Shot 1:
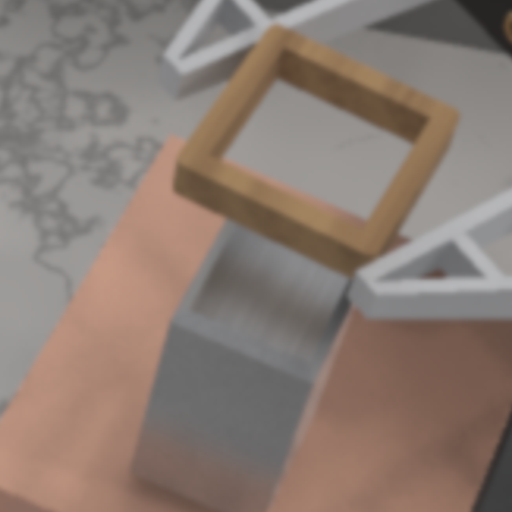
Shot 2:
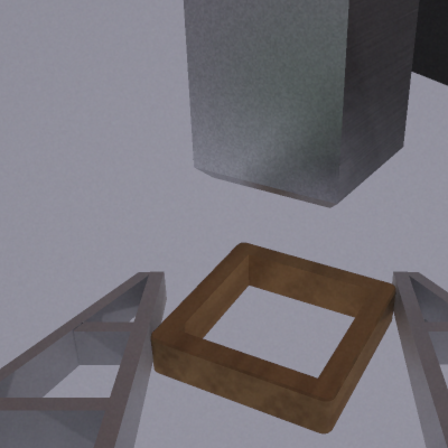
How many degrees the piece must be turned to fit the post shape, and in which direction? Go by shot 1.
5° counterclockwise
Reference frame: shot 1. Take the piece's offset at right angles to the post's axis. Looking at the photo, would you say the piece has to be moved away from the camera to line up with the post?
No
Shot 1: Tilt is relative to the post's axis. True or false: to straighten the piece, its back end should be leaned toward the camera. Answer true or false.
false
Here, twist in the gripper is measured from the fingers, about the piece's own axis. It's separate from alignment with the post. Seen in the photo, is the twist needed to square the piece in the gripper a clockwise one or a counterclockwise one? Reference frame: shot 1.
It's a clockwise twist.
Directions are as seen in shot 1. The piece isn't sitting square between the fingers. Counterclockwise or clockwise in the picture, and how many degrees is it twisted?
Counterclockwise, 26°
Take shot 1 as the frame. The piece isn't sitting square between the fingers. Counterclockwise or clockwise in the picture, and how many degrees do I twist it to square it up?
Clockwise, 26°
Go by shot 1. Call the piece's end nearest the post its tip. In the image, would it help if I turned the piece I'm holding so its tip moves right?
No
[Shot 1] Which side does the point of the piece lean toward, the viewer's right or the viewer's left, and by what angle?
The viewer's right, 3°
